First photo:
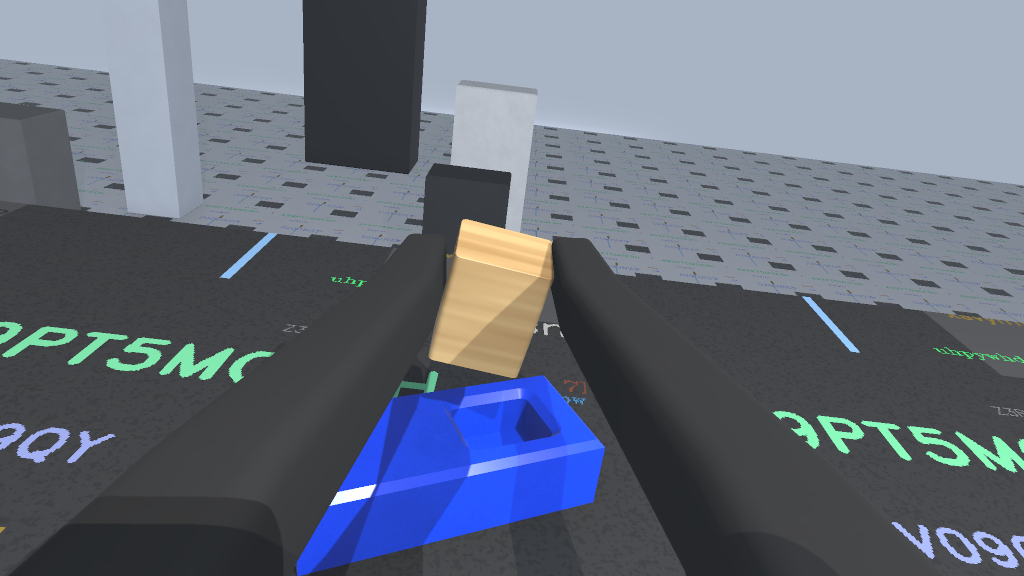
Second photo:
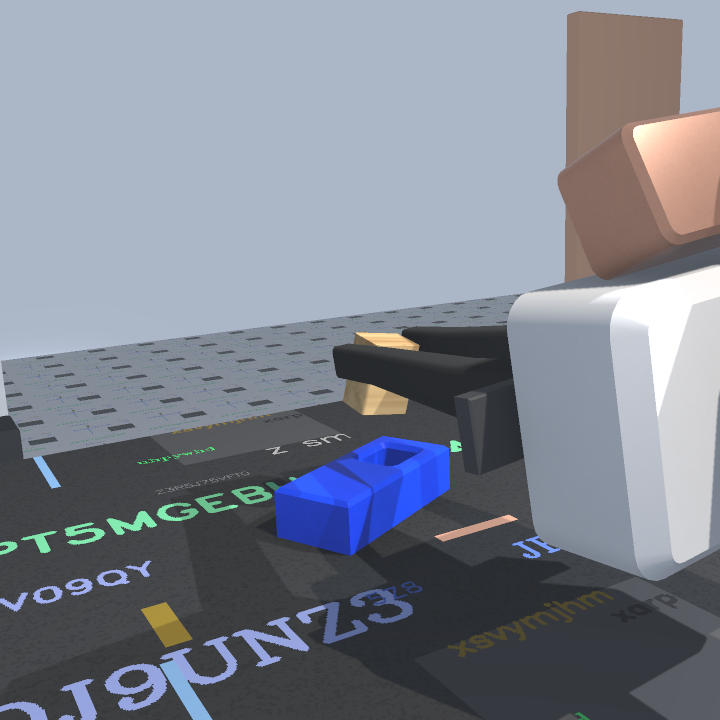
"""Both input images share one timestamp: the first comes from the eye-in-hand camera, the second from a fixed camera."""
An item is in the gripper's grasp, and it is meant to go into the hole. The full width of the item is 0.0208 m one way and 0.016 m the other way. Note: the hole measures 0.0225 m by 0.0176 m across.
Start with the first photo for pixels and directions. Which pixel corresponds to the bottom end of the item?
[475, 346]
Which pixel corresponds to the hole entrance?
[501, 416]
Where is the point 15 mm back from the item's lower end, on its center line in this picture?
[491, 296]
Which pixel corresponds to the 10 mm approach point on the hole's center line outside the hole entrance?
[506, 383]
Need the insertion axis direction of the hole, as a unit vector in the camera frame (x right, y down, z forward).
[-0.12, 0.90, 0.41]
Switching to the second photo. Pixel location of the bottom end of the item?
[374, 407]
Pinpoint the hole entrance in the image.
[388, 453]
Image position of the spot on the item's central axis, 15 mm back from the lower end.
[381, 371]
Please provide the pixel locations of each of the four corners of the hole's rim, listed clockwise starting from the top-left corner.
[355, 458], [384, 443], [420, 448], [392, 464]
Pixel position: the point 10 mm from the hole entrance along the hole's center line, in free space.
[387, 430]
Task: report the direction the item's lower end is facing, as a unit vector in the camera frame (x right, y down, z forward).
[-0.18, 0.95, 0.27]
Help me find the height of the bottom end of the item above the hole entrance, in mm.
22.0
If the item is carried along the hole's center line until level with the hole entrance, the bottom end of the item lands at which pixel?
[376, 460]
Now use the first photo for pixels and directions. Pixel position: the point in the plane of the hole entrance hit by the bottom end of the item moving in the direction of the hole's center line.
[467, 423]
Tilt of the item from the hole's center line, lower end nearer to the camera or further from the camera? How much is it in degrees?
10 deg further
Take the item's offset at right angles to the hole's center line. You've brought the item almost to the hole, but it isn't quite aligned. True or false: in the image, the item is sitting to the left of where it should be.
True
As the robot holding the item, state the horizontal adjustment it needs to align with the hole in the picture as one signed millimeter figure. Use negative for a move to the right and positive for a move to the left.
-8.4 mm
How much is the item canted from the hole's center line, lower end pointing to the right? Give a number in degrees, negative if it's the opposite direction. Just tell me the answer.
-9
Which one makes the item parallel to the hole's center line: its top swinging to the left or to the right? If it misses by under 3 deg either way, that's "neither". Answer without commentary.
left
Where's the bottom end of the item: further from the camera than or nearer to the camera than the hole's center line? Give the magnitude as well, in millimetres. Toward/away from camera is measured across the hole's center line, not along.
4.5 mm nearer
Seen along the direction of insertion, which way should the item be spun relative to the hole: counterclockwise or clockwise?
It should be spun counterclockwise.
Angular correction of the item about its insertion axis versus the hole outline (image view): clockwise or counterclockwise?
counterclockwise
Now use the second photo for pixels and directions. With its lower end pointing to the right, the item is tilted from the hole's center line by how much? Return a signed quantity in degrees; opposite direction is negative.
-13
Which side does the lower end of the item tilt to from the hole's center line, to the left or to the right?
left
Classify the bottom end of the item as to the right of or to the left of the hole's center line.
left
